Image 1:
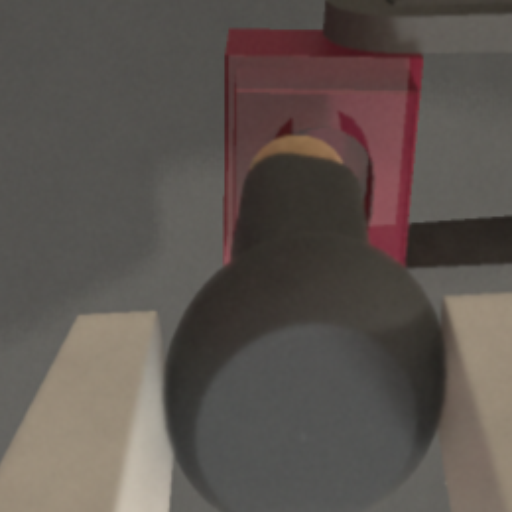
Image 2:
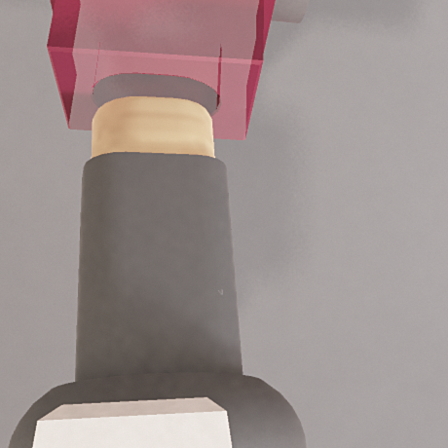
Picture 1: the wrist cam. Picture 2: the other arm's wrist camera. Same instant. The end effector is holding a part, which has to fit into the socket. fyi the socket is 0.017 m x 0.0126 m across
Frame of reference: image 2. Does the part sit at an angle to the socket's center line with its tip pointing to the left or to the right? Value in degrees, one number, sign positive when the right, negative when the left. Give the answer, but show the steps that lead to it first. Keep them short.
Tip at (152, 118)
30 mm back along its center line: (157, 346)
If it were straight, that would be at (131, 346)
The difference has a component of 26.3 px to the right
At about 8.65 px/mm, that's 26.3 / 8.65 = 3.0 mm
Its back end leans asin(3.0 / 30) = 6° that way, so its tip points to the left
Final answer: -6
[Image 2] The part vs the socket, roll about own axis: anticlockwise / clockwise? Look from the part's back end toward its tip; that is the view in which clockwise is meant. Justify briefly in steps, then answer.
Across its tip, its midline runs from (96, 115) to (207, 120)
Matched to the socket, that would run from (96, 119) to (208, 116)
So it's rolled about 9° clockwise
Final answer: clockwise
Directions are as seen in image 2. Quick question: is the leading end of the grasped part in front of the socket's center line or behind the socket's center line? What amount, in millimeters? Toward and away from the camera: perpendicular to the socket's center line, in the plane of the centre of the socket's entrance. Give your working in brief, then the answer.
Image 2: tip at (152, 118), socket at (156, 100)
Image 1: tip at (292, 194), socket at (320, 196)
Let g be the gap along the axis, d the offset away from image 2's camera, and s the offset to the right in image 2
s ≈ -0.2 mm
In image 2 it looks 2.5 mm out along the axis: 0.87 g + 0.48 d = 2.5
In image 1 it looks -3.4 mm across the axis (right is positive): -0.98 d - 0.19 s = -3.4
Solving: g = 0.9 mm, d = 3.5 mm
Final answer: 3.5 mm behind
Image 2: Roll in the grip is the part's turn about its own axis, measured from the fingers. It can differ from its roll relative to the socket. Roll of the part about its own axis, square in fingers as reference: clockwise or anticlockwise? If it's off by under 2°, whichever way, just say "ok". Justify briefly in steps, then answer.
Across its tip, its midline runs from (96, 115) to (207, 120)
Square in the fingers, that would run from (96, 121) to (208, 114)
So it's rolled about 14° clockwise
Final answer: clockwise
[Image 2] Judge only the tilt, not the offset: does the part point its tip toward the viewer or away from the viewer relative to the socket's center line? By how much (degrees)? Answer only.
1° away
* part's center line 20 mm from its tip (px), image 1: (297, 277)
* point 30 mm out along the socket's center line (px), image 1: (330, 301)
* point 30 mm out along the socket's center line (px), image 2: (134, 332)
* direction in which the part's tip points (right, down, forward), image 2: [-0.06, -0.86, 0.50]
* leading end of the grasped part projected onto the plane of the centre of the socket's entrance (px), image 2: (153, 112)
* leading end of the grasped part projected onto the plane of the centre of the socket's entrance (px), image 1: (292, 192)
